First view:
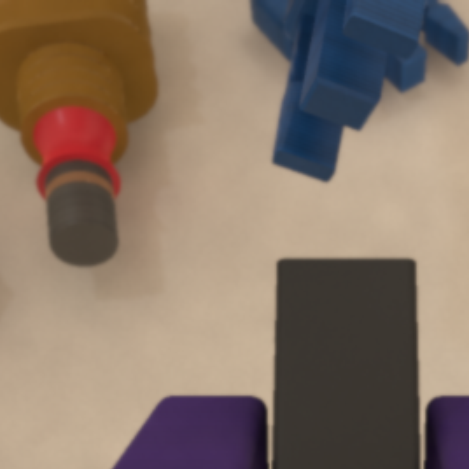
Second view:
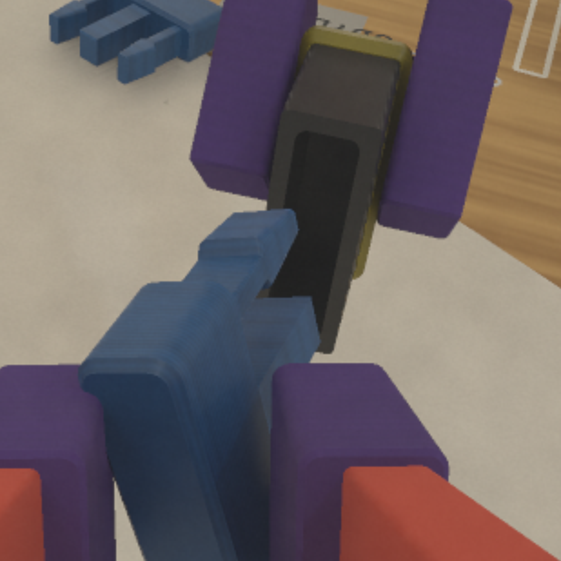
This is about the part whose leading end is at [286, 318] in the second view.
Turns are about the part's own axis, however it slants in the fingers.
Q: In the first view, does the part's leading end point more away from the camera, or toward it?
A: Toward
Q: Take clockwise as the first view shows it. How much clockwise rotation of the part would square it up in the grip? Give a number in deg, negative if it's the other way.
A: -15
